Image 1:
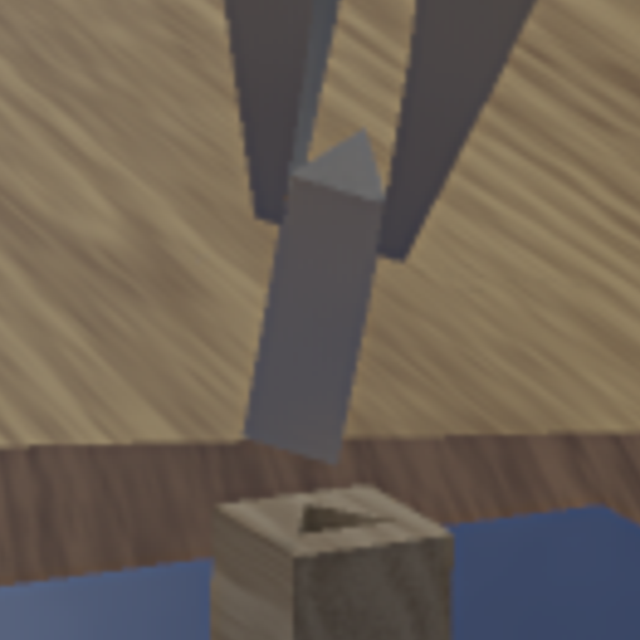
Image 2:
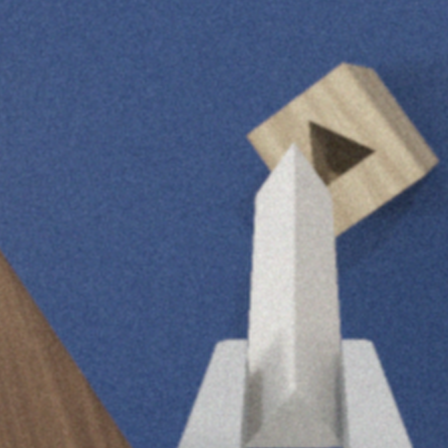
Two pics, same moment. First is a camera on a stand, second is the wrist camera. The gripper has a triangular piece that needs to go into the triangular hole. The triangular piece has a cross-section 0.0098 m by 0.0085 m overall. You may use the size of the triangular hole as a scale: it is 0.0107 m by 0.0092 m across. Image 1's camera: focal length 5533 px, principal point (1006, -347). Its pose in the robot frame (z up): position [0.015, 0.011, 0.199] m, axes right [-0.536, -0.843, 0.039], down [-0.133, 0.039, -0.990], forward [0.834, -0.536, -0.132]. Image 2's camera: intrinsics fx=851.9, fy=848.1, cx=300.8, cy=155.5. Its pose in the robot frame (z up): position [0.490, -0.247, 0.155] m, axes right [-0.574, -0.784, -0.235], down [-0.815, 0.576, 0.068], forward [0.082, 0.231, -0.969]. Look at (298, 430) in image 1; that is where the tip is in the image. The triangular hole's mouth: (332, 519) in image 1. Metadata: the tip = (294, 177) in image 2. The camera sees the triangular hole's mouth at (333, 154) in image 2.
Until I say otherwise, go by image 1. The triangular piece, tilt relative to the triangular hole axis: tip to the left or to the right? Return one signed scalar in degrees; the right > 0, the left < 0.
-6.2
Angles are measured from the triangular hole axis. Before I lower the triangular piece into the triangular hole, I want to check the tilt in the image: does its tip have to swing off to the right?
Yes
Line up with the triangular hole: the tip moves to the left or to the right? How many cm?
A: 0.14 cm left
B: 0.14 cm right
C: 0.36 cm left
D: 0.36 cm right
D
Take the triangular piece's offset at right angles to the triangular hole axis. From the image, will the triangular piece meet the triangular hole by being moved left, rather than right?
No
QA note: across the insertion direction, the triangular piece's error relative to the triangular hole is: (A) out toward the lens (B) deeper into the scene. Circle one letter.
A
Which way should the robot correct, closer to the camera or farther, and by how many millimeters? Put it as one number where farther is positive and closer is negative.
+1.8 mm
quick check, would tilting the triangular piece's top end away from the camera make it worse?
no
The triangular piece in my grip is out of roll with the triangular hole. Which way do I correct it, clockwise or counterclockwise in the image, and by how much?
Counterclockwise, by 40.1°.
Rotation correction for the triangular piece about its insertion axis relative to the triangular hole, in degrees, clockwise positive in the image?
-40.1
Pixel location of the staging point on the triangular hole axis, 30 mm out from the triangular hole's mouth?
(339, 224)
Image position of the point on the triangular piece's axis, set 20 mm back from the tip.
(323, 297)
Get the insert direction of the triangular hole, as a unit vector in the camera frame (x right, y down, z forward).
[-0.04, 0.99, 0.13]
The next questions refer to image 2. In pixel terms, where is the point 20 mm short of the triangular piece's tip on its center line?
(294, 288)
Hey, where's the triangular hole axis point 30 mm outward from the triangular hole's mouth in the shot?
(276, 174)
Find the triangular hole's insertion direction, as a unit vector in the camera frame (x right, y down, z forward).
[0.24, -0.07, 0.97]
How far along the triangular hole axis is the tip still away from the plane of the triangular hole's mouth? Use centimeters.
0.96 cm
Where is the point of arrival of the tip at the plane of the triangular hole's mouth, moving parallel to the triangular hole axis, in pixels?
(310, 171)
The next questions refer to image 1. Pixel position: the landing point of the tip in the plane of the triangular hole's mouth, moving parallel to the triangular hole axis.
(296, 524)
